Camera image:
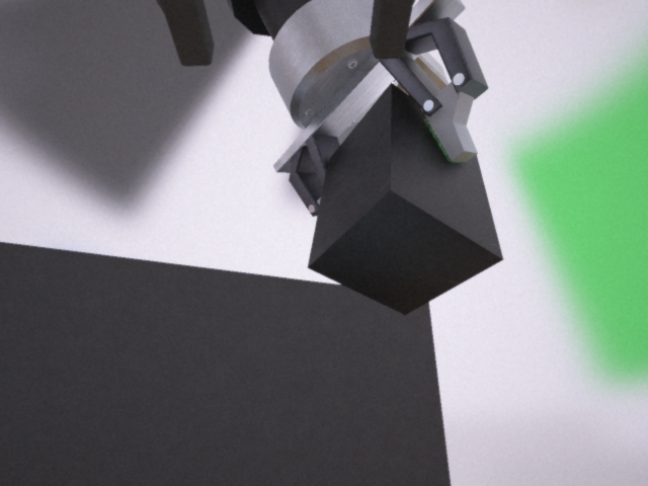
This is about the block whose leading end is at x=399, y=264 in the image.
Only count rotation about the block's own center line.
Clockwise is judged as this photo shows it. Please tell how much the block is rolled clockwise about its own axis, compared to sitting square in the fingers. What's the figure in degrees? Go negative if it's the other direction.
-6
